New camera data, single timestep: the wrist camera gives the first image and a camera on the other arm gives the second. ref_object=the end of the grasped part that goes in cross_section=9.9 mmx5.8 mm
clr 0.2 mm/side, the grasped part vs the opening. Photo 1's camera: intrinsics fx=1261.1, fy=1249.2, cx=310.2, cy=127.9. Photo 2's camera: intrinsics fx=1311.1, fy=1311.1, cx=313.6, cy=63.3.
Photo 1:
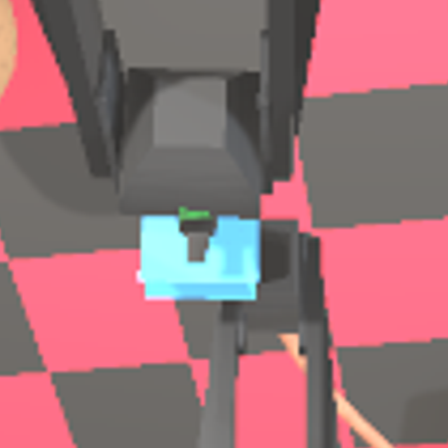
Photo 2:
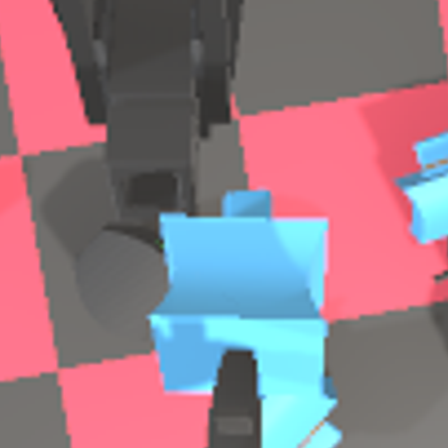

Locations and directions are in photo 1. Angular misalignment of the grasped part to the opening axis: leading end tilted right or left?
left

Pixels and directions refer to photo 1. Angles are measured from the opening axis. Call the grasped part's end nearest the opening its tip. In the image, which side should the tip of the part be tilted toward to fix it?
Right

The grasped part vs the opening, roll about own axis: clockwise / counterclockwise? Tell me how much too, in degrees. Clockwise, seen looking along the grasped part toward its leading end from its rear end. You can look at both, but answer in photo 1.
0°

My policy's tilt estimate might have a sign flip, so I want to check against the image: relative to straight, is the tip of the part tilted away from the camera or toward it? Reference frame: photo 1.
The tip is tilted away from the camera.

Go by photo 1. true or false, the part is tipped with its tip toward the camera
false

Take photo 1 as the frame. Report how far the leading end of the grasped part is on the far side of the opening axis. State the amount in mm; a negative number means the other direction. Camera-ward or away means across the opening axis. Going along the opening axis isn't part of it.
2.9
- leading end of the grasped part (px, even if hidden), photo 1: (203, 248)
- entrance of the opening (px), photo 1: (270, 254)
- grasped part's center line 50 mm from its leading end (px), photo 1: (194, 159)
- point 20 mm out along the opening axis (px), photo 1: (267, 221)
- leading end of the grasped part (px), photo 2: (249, 207)
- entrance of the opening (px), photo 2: (152, 193)
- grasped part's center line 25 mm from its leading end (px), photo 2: (237, 403)
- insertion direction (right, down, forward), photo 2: [-0.03, -0.83, 0.56]
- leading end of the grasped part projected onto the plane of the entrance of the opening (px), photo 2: (249, 194)
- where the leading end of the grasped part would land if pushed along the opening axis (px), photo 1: (204, 250)
